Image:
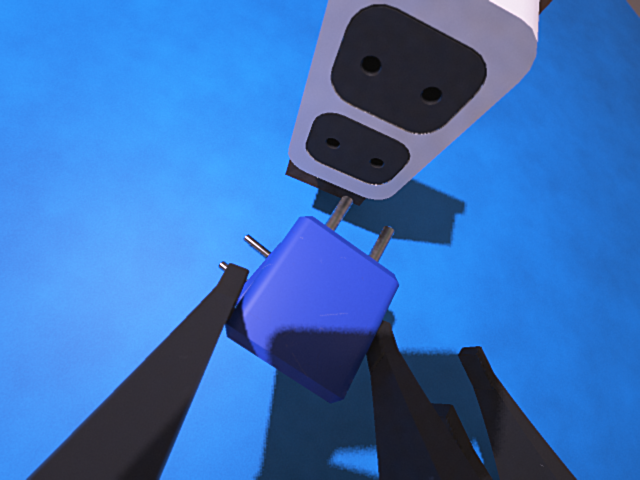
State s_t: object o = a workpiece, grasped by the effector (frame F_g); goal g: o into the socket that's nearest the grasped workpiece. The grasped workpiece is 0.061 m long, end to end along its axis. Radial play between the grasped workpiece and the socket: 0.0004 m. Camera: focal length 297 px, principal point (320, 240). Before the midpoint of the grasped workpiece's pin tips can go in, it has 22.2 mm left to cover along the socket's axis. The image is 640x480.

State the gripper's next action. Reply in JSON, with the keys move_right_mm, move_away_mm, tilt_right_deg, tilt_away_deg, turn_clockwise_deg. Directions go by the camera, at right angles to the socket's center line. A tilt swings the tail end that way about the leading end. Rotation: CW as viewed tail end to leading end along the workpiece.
{"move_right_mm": -11.8, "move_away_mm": -3.0, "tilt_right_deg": 13, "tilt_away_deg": 2, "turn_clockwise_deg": -3}

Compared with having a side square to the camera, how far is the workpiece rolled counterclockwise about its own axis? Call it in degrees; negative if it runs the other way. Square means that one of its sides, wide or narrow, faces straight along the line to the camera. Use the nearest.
-12

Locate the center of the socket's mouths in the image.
(354, 153)

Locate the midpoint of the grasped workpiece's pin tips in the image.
(369, 214)

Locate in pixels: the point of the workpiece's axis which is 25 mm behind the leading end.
(336, 269)

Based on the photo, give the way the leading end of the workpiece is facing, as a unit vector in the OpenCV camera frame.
[0.51, -0.78, 0.37]

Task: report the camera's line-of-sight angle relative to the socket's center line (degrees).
51

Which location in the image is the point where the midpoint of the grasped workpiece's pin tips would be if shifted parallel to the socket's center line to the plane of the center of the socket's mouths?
(382, 166)

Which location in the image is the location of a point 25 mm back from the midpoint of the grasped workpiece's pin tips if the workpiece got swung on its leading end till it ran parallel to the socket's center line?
(351, 276)
